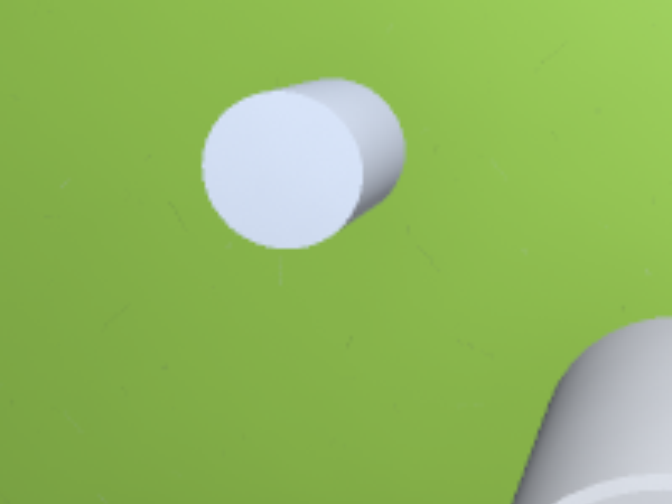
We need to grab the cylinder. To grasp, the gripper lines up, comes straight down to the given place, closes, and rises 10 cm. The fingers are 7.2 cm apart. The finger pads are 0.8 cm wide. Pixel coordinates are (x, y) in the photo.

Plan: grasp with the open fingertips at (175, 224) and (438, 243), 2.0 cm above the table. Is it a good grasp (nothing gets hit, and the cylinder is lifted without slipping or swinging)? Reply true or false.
false
